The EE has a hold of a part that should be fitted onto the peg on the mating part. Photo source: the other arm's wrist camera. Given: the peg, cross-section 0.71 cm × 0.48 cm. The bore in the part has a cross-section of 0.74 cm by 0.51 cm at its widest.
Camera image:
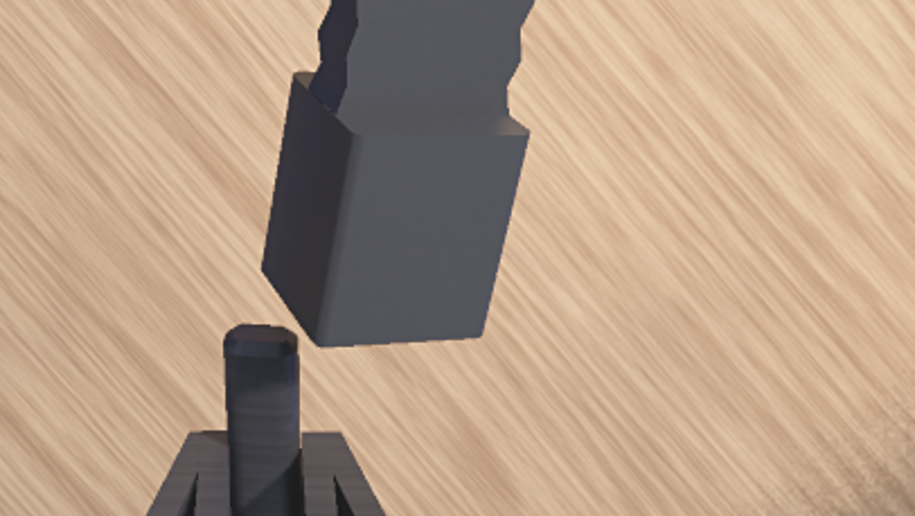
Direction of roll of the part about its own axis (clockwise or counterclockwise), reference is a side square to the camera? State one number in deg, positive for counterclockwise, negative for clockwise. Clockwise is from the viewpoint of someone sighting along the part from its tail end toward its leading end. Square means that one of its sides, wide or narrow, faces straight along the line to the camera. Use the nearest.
+30.2
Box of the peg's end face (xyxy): [233, 323, 288, 342]

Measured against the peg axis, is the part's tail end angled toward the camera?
No

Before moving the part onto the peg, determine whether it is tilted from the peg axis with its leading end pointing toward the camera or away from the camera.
Toward
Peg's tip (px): (260, 333)
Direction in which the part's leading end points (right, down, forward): [-0.12, 0.93, 0.36]

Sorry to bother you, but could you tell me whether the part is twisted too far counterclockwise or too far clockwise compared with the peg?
Counterclockwise

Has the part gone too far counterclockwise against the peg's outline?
Yes
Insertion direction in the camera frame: [0.05, 0.90, 0.44]
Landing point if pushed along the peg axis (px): (367, 336)
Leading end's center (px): (368, 303)

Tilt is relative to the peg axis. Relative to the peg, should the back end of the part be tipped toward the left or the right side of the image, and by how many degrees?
Toward the left side, 9.4 degrees
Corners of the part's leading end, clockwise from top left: (256, 268), (414, 262), (486, 340), (315, 350)
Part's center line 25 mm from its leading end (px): (419, 47)
